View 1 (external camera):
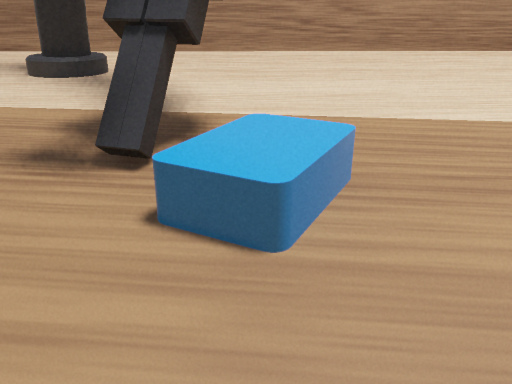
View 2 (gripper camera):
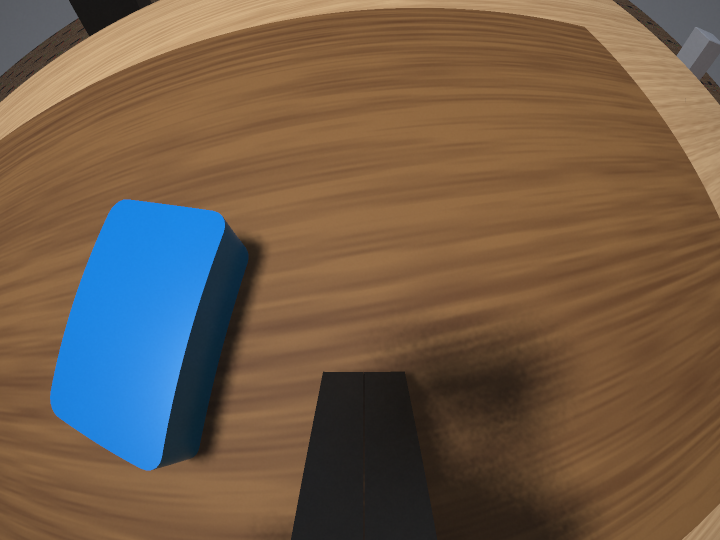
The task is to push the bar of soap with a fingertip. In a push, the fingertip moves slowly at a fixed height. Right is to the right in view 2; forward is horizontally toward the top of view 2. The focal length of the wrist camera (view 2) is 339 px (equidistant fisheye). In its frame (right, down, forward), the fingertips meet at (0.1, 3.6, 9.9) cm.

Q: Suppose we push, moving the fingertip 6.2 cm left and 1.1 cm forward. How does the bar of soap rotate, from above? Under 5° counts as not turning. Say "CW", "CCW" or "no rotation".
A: no rotation

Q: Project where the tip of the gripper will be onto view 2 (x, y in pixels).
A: (184, 347)

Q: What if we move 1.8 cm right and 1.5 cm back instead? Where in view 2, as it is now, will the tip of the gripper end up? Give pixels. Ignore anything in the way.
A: (422, 435)

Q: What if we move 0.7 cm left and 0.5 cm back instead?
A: (342, 404)
